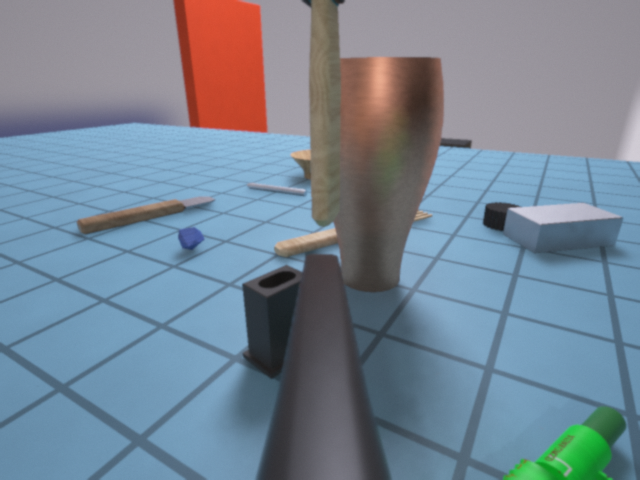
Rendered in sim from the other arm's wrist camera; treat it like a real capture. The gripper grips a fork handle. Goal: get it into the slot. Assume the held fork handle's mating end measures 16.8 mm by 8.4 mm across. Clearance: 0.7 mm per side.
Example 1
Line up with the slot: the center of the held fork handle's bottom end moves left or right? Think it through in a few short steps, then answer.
Bottom at (325,222), slot at (277,279)
Gap along the axis ≈ 23.7 mm
Pushed straight in, it lands at (326,272)
Its miss has a component of 48.7 px right
Scale that way ≈ 2.3 px/mm
Offset = 48.7 / 2.3 = 21.2 mm
Answer: left
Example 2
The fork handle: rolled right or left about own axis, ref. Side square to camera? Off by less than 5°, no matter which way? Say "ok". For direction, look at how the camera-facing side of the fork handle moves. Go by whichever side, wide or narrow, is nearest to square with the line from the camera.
left
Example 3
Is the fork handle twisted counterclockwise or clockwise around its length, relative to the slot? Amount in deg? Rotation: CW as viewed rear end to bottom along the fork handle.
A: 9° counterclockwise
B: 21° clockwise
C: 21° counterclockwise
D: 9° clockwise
C
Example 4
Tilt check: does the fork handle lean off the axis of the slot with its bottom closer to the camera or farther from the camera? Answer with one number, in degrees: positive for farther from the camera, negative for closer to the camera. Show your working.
If it were straight, the fork handle would be seen about 70° from end-on
It's seen about 69° from end-on
Its rear end leans 70 - 69 = 1° closer to the camera, so its bottom points farther from the camera
Answer: 1
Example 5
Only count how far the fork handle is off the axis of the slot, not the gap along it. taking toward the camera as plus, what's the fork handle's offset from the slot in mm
-4.5 mm
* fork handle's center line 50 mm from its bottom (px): (325,95)
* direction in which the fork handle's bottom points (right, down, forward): [0.01, 0.91, 0.41]
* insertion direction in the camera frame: [0.01, 0.92, 0.39]
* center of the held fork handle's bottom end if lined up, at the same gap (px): (274,227)
